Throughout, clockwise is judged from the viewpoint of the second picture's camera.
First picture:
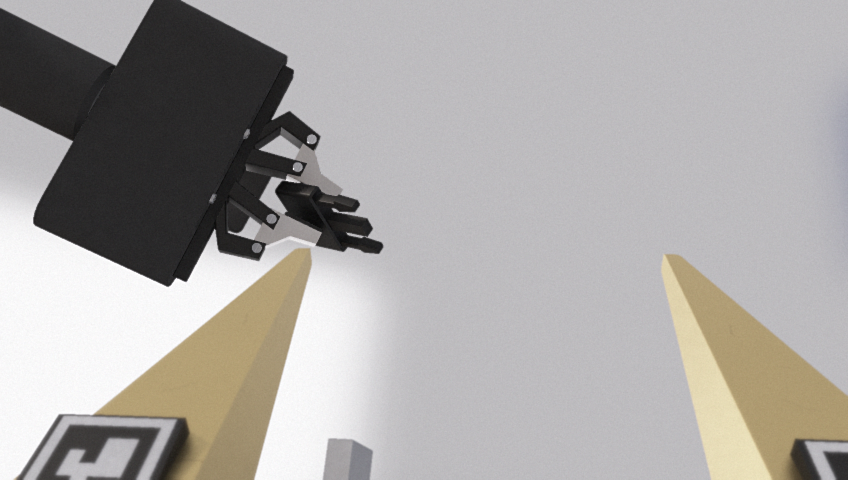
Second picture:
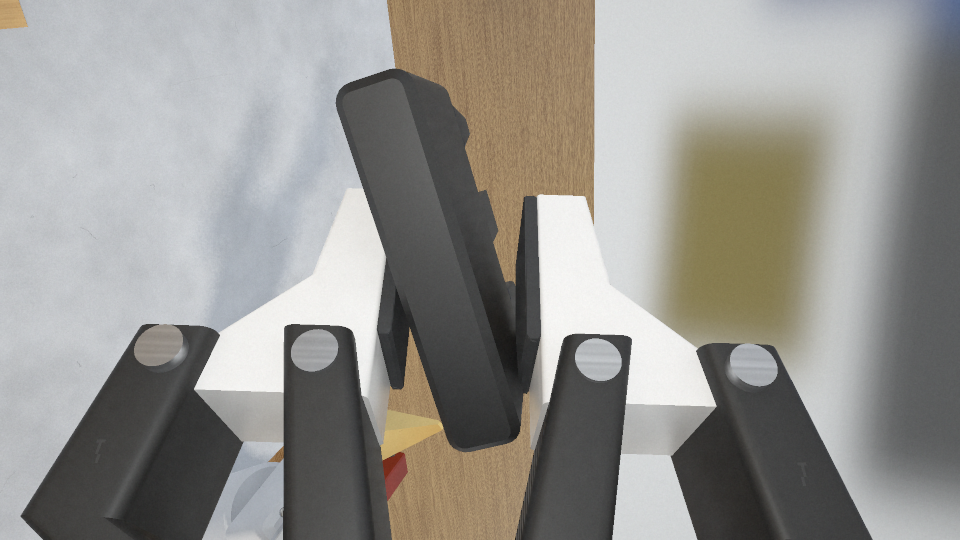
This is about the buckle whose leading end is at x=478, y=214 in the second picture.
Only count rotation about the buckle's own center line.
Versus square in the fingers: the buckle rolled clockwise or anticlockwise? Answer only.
Anticlockwise

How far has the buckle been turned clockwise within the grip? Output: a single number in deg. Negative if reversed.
-19
